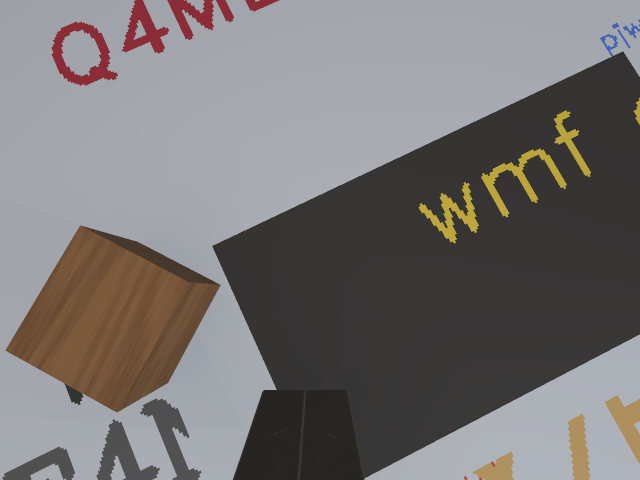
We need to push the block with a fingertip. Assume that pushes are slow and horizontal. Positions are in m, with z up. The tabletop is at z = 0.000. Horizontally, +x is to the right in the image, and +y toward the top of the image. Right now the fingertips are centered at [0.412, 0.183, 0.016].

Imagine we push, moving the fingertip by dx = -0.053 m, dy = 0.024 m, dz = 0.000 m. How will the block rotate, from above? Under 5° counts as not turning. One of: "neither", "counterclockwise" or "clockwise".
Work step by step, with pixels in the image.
The push goes from [305, 434] to [88, 328].
In the image, it goes mostly left.
The center of mass is at [128, 312]. Projected to the push's height, it's at [123, 313].
The push's line passes below the center of mass.
Pushing left, below the center of mass, turns it clockwise.
Answer: clockwise
